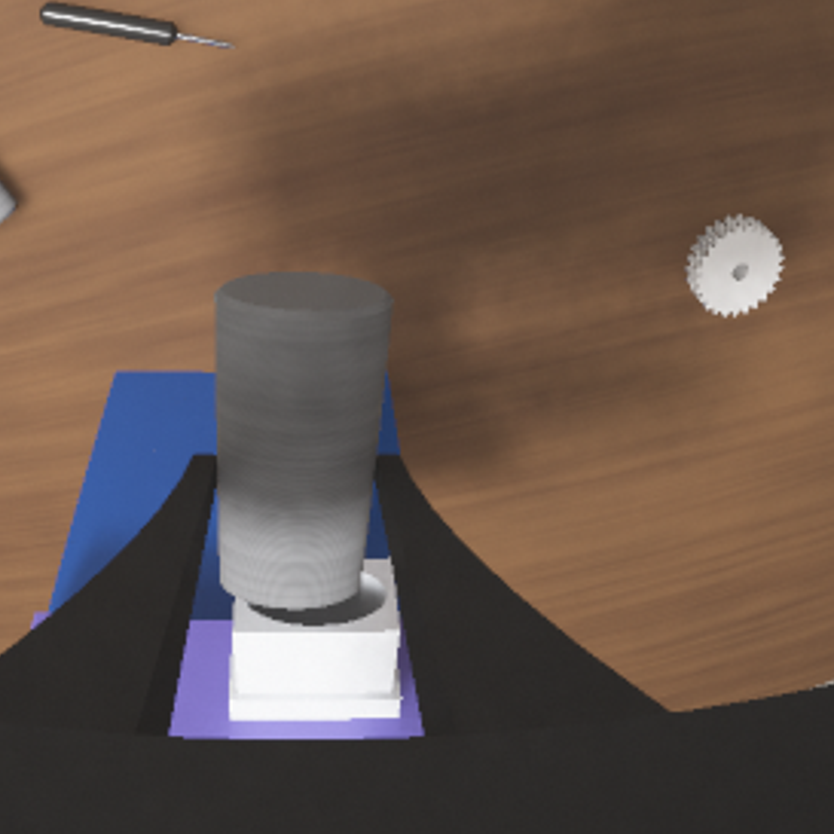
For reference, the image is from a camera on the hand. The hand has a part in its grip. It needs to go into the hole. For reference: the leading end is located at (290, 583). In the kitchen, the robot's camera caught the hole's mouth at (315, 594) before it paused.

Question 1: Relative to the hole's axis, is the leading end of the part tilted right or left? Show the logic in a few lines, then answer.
Leading end at (290, 583)
50 mm back along its center line: (299, 389)
If it were straight, that would be at (289, 395)
The difference has a component of 10.4 px right
At about 5.66 px/mm, that's 10.4 / 5.66 = 1.8 mm
Its back end leans asin(1.8 / 50) = 2° that way, so its leading end points left
Answer: Left
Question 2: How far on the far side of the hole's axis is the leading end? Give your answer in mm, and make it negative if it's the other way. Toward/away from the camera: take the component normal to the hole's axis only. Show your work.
Leading end at (290, 583), hole at (315, 594)
Gap along the axis ≈ 3.0 mm
Pushed straight in, it lands at (290, 592)
Its miss has a component of 1.7 px away from the camera
Scale that way ≈ 3.49 px/mm
Offset = 1.7 / 3.49 = 0.5 mm
Answer: 0.5
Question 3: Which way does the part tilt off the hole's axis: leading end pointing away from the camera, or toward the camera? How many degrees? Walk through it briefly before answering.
If it were straight, the part would be seen about 41° from end-on
It's seen about 43° from end-on
Its back end leans 43 - 41 = 2° away from the camera, so its leading end points toward the camera
Answer: 2° toward
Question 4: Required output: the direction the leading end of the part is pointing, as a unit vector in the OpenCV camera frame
[-0.04, 0.88, 0.47]
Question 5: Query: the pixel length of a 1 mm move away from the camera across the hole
3.5
